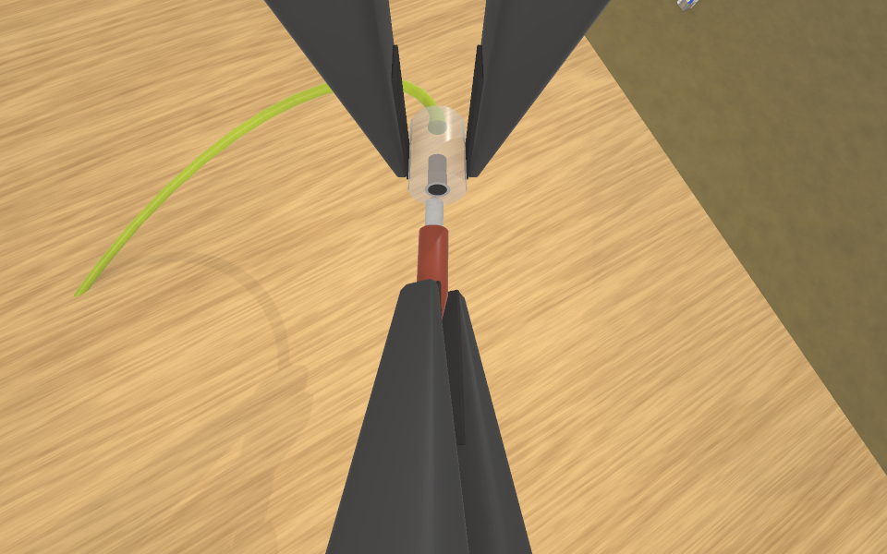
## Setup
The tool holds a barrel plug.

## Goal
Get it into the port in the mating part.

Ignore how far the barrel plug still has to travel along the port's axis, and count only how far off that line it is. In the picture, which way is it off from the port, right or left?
left
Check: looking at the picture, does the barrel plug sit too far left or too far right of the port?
Too far left
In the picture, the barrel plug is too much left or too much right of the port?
Too much left
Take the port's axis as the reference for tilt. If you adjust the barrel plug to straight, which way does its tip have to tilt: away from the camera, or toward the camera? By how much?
Toward the camera, 2 degrees
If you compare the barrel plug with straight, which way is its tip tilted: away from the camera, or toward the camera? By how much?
Away from the camera, 2 degrees
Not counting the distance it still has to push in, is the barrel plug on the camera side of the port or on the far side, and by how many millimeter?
On the far side, 2 mm.
